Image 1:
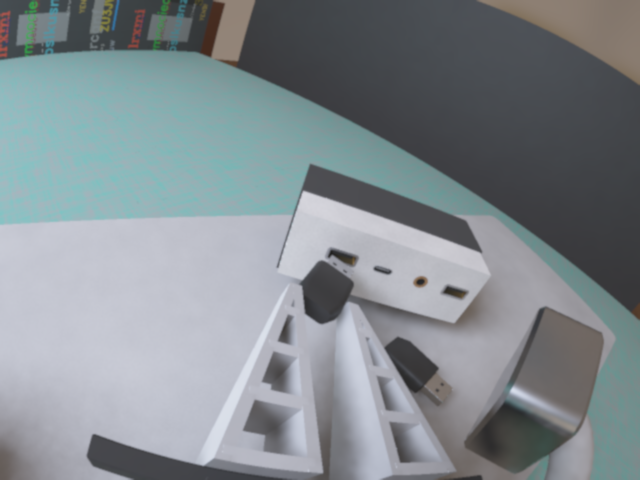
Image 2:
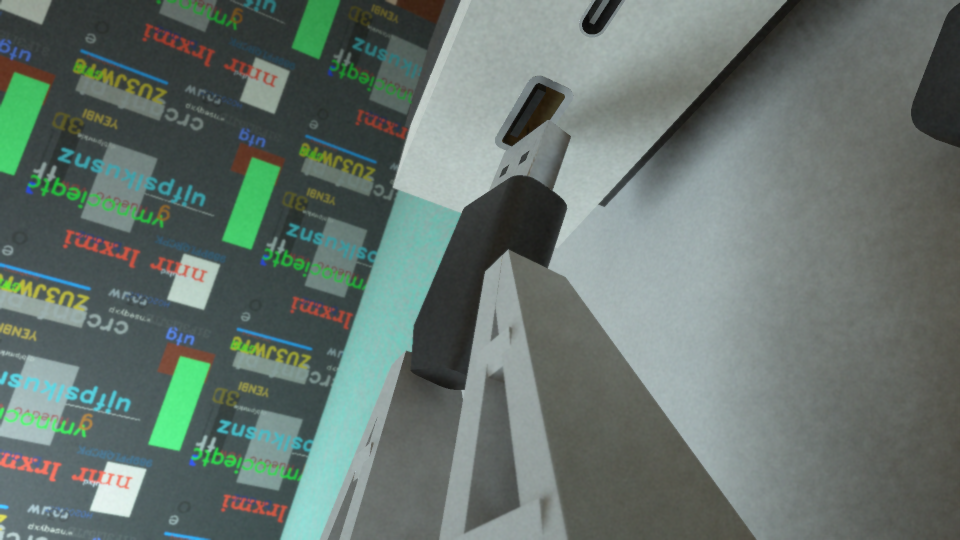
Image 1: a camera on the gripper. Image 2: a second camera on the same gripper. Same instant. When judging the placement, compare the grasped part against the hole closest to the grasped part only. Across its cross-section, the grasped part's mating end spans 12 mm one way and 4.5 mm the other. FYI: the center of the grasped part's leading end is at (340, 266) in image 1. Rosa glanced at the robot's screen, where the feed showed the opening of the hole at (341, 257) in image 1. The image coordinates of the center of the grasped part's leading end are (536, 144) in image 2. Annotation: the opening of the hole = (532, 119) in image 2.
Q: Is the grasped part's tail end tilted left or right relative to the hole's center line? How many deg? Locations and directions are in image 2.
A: 15° left

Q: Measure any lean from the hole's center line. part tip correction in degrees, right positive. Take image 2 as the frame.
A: -15

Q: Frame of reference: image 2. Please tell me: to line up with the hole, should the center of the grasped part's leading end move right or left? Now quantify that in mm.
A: 1 mm left

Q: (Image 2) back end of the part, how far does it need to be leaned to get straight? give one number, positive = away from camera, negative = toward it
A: -11°

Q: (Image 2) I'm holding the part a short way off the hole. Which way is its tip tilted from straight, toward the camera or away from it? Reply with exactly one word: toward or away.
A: toward

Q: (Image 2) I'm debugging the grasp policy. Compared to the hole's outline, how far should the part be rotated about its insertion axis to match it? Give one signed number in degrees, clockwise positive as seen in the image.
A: -11°

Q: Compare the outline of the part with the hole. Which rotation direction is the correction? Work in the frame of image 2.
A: Counterclockwise

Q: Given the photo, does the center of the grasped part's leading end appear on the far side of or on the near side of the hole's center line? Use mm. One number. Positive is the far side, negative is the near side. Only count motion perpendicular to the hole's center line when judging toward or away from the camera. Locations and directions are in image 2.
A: +1

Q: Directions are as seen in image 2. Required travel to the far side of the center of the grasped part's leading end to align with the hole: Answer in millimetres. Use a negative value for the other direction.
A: -1
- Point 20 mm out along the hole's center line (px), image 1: (340, 286)
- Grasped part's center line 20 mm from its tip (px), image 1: (327, 286)
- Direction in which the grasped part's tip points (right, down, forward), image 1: [0.31, -0.32, 0.89]
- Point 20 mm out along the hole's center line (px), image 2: (527, 210)
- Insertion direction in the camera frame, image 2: [0.10, -0.79, 0.61]
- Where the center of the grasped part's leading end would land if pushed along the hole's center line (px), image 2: (537, 122)
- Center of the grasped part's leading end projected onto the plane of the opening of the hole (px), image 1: (341, 259)

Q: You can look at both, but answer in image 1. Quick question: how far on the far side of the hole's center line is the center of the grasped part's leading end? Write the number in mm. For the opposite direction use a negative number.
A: +1

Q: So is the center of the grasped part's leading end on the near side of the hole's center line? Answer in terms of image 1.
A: No
